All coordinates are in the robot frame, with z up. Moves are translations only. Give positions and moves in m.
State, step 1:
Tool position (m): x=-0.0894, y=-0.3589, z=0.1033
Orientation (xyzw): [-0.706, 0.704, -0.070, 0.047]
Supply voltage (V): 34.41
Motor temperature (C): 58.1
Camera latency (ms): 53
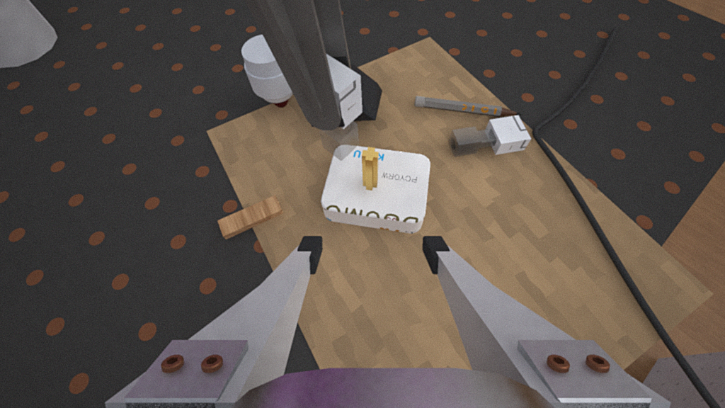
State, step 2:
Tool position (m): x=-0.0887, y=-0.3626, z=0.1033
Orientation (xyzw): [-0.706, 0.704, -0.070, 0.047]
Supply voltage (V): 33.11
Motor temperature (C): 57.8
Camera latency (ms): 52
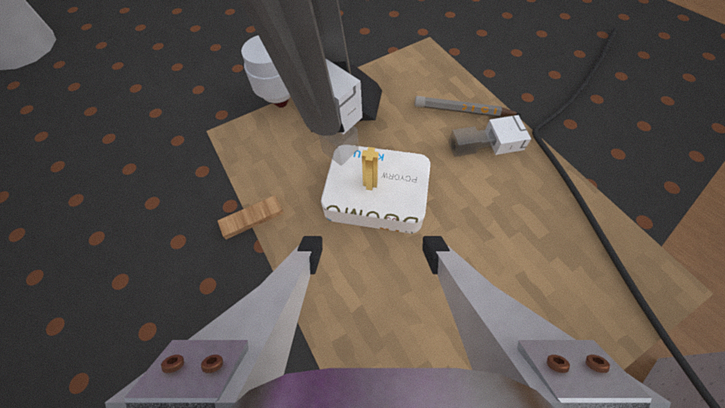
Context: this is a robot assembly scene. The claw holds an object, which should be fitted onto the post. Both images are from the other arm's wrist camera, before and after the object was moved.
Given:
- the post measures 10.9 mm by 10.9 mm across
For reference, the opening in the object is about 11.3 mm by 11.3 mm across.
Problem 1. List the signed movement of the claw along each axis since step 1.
x=0.0007, y=-0.0037, z=0.0000
